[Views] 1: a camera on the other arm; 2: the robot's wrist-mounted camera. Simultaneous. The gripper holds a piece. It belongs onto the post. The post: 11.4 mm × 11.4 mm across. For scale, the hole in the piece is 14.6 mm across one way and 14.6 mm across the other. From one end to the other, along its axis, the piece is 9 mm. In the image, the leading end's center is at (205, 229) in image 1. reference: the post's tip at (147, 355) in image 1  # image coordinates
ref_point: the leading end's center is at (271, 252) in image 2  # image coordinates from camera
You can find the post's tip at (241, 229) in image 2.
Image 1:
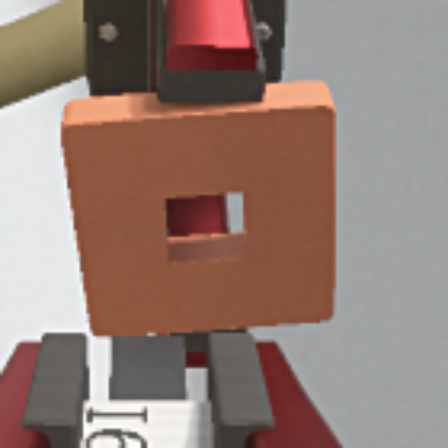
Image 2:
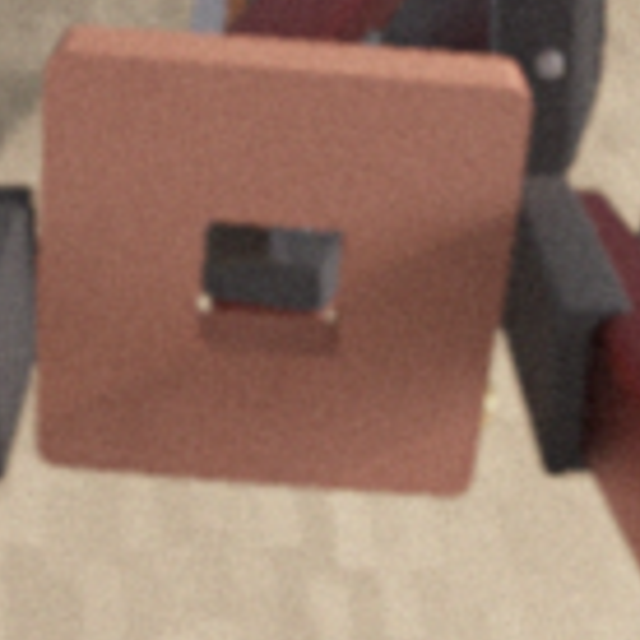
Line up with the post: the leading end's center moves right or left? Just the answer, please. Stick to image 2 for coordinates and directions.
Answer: Left
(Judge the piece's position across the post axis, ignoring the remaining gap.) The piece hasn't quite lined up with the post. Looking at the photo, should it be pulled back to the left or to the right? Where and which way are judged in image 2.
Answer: It should be pulled back to the left.
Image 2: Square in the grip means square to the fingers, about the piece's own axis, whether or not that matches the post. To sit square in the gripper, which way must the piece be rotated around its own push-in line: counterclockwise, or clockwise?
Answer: It must be rotated counterclockwise, by 5 degrees.
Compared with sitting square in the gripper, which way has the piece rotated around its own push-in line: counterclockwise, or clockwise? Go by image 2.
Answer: It has rotated clockwise, by 5 degrees.
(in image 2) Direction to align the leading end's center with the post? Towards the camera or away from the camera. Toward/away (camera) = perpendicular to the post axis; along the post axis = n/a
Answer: Away
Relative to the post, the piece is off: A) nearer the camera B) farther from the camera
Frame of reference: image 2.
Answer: A
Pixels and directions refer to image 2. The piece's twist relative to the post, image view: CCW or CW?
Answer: CW
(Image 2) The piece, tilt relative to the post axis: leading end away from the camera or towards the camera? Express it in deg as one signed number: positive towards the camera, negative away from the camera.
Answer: 0
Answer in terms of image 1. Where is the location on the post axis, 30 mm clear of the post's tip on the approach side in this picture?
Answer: (147, 246)
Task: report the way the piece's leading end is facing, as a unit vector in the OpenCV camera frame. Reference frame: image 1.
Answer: [0.00, 0.57, -0.82]
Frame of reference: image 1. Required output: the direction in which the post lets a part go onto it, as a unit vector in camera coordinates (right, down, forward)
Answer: [0.00, 0.59, -0.81]
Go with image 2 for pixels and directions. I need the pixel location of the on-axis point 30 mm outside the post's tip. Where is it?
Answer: (237, 340)
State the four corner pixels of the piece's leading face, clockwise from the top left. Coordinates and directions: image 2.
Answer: (58, 21), (521, 59), (463, 455), (46, 423)
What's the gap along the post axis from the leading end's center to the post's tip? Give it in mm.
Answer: 30 mm
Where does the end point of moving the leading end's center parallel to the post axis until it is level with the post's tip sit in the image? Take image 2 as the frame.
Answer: (270, 152)
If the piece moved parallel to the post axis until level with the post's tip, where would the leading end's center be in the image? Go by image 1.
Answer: (214, 337)
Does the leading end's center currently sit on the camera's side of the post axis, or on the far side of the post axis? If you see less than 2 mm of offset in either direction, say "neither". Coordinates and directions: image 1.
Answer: Camera's side
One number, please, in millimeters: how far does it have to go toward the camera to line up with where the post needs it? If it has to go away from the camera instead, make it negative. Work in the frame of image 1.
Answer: -3 mm
